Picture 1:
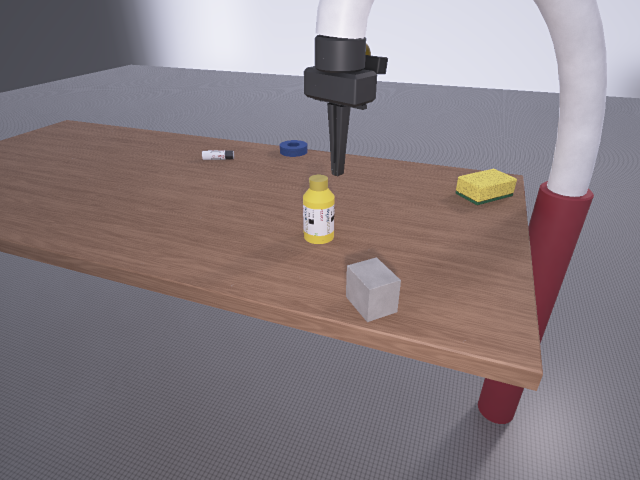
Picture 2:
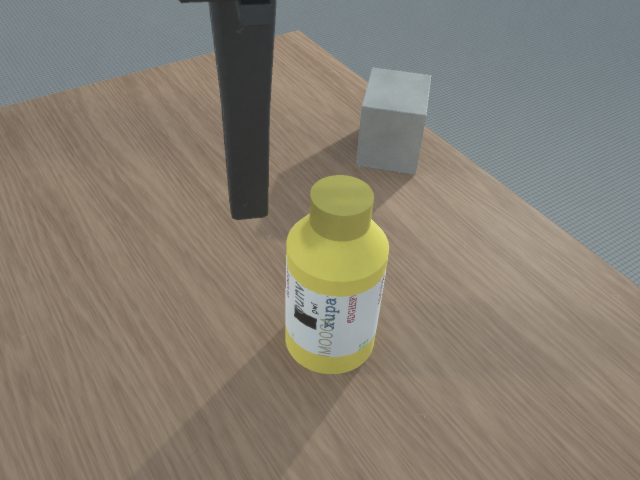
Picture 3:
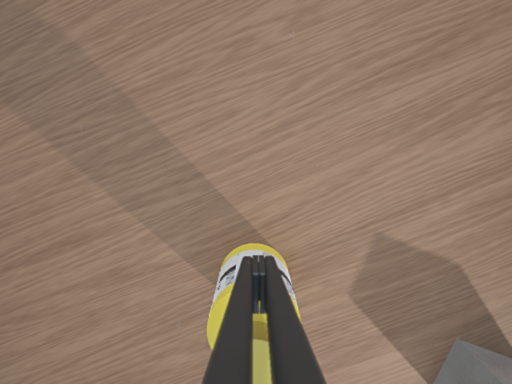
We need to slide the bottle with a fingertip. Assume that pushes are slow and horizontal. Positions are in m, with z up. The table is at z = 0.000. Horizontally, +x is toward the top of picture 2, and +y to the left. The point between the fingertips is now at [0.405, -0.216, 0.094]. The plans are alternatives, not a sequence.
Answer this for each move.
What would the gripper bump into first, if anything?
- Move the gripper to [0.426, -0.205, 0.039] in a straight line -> Nothing
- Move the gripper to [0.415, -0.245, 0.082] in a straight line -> The bottle
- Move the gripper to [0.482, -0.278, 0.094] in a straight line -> Nothing
